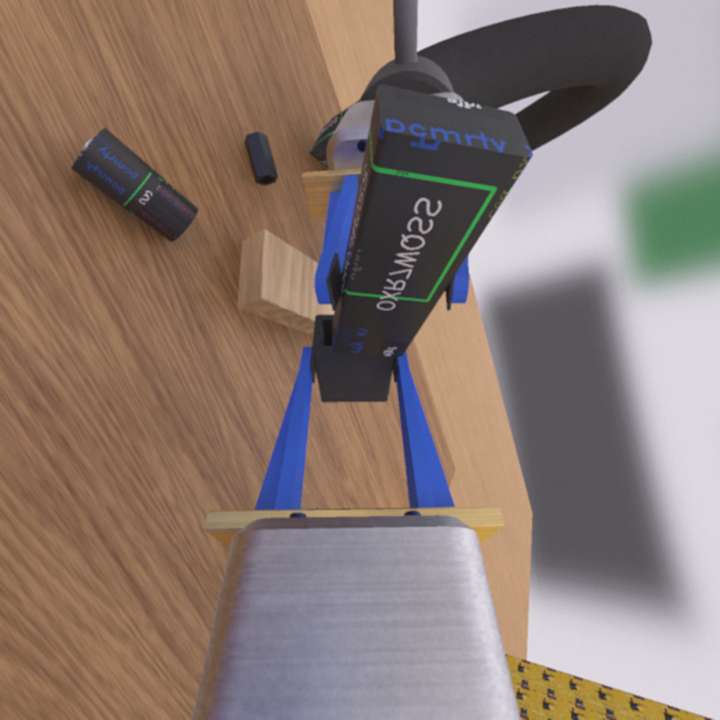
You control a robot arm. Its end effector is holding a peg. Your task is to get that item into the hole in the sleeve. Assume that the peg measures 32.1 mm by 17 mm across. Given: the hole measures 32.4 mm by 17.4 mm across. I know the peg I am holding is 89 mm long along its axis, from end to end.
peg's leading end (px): (367, 337)
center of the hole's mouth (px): (354, 332)
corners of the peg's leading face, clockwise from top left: (332, 318), (400, 324), (403, 356), (331, 352)
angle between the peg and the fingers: 103°
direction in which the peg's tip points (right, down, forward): [-0.18, 0.44, 0.88]
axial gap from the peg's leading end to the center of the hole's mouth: 10 mm
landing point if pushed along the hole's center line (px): (367, 351)

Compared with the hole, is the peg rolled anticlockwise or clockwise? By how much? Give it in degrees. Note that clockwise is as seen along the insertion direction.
anticlockwise, 1°

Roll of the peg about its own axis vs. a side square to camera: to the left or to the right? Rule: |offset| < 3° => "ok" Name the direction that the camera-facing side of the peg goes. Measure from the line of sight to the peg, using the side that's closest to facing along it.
right

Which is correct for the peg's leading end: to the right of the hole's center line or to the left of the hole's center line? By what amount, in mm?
right, 7 mm

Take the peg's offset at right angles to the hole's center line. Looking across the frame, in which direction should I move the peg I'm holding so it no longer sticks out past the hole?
To the left.

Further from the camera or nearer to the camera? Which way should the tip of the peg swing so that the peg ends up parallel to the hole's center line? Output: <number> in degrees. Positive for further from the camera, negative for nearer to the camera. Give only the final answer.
-9

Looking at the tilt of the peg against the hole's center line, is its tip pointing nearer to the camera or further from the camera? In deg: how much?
further, 9°

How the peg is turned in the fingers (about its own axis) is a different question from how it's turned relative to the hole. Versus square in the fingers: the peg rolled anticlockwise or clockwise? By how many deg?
anticlockwise, 7°

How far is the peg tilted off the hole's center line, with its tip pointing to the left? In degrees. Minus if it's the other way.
10

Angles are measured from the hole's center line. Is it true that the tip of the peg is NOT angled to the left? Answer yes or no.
no

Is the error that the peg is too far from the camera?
No
